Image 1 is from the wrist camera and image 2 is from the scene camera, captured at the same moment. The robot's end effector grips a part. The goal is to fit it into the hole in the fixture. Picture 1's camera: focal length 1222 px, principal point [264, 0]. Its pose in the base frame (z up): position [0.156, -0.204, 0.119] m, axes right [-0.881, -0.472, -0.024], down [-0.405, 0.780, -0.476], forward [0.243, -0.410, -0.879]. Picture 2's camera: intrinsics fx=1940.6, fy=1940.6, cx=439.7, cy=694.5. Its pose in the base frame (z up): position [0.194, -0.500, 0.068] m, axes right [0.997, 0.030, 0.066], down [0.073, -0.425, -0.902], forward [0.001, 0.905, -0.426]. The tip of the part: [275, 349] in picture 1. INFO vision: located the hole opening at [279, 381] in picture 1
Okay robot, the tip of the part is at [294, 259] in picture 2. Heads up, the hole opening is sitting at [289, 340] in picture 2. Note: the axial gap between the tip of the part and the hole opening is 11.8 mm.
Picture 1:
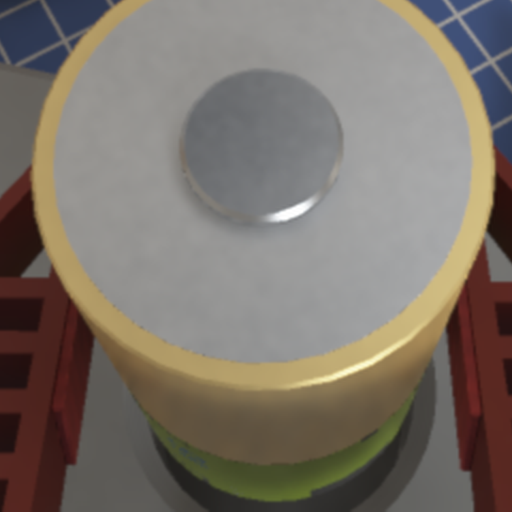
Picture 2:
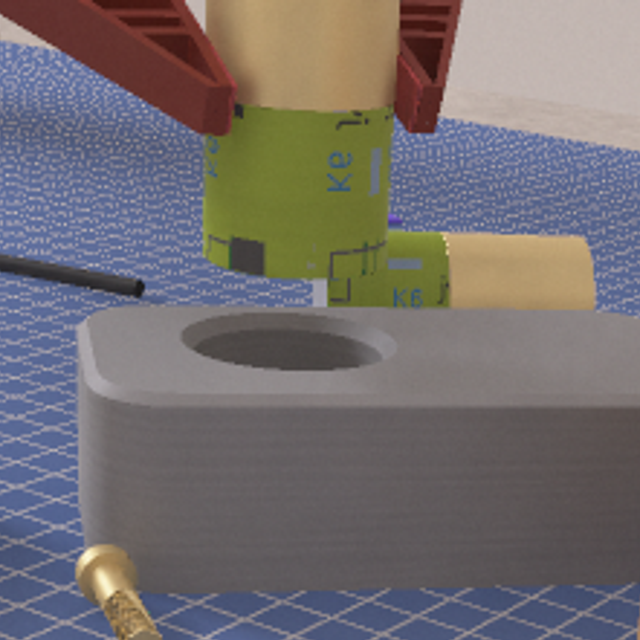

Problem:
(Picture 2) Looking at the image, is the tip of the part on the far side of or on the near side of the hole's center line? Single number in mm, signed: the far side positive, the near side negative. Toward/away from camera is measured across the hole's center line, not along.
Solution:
-0.5
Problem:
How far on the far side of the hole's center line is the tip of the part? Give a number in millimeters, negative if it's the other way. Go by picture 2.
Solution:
-0.5
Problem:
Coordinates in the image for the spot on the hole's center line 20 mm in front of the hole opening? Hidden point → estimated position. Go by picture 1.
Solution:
[275, 335]
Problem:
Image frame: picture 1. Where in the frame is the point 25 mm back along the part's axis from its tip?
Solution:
[270, 274]
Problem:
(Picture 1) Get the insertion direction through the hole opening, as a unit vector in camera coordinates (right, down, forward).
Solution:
[0.02, 0.48, 0.88]
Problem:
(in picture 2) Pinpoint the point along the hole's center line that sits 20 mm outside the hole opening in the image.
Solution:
[294, 200]
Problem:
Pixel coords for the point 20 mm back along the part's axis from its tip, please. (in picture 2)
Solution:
[299, 114]
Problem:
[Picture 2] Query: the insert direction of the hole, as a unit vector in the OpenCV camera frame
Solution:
[-0.07, 0.90, 0.43]
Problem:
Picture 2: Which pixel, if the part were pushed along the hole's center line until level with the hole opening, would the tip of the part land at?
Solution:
[291, 341]
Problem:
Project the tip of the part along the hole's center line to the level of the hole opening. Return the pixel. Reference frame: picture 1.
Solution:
[277, 376]
